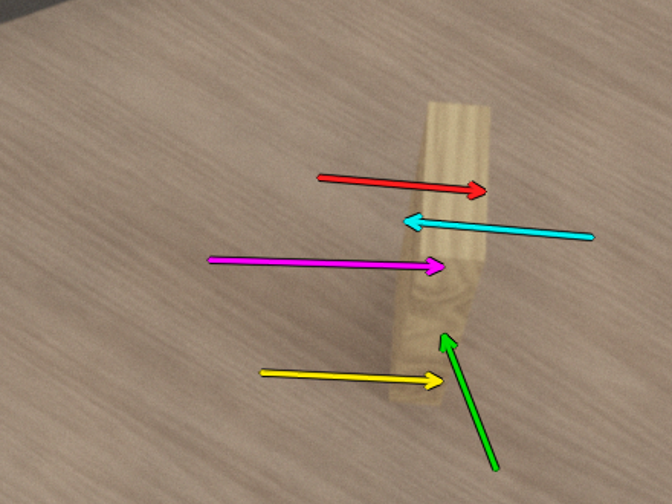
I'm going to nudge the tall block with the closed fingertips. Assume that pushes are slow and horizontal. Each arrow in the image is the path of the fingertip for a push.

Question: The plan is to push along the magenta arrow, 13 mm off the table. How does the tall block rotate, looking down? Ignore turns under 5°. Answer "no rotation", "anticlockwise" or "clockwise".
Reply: clockwise
